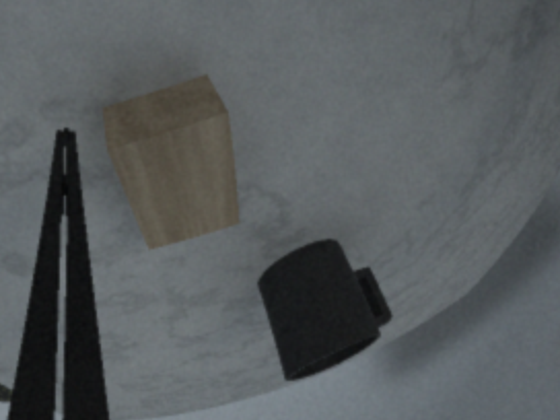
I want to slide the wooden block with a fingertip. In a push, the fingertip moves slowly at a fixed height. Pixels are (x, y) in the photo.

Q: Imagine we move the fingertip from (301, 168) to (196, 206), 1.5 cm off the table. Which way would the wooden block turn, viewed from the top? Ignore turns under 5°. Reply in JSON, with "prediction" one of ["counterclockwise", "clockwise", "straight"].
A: {"prediction": "clockwise"}
